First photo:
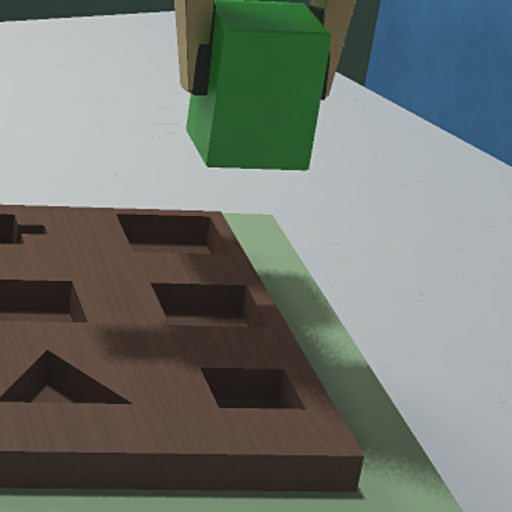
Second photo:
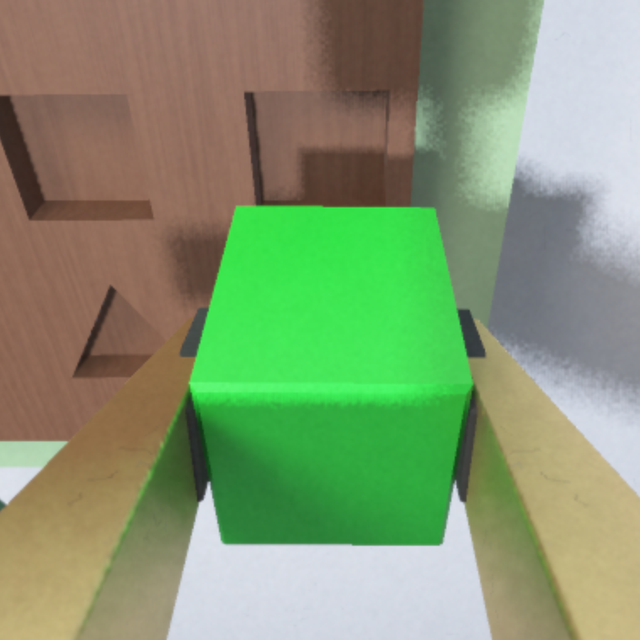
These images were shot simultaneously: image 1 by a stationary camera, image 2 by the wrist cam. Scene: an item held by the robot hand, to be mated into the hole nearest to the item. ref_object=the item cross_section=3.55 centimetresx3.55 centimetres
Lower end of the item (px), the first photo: (245, 151)
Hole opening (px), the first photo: (209, 304)
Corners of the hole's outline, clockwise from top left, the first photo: (150, 282), (246, 285), (270, 327), (169, 325)
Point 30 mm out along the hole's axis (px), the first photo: (221, 226)
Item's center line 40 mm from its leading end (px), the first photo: (263, 36)
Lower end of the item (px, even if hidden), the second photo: (335, 285)
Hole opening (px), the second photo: (319, 159)
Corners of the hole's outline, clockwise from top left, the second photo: (243, 91), (389, 90), (384, 219), (257, 220)
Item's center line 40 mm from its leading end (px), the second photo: (332, 439)
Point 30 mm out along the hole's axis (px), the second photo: (315, 216)
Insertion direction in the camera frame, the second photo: [-0.01, -0.64, 0.77]
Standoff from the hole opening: 57.7 mm
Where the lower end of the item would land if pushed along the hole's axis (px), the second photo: (336, 159)
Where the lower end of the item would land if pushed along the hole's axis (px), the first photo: (221, 304)

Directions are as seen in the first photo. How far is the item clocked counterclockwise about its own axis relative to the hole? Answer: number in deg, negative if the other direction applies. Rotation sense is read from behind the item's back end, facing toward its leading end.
-0.9

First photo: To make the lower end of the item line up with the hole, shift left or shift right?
Left

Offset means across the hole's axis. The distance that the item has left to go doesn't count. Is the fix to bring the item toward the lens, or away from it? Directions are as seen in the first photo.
Toward the lens, 1.4 mm.
